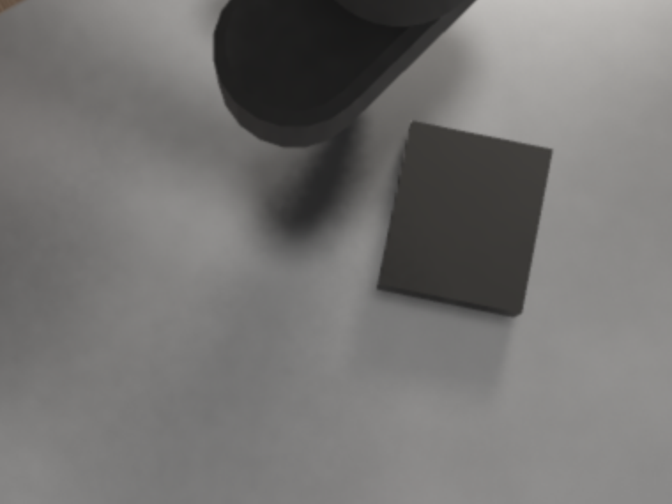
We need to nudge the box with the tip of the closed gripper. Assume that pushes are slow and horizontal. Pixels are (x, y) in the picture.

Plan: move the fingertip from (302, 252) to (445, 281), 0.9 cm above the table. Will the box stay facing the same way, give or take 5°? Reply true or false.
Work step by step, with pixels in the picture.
In the picture, it goes mostly right.
The center of mass is at (463, 219).
The push's line passes below the center of mass.
Pushing right, below the center of mass, turns it counterclockwise.
Answer: false
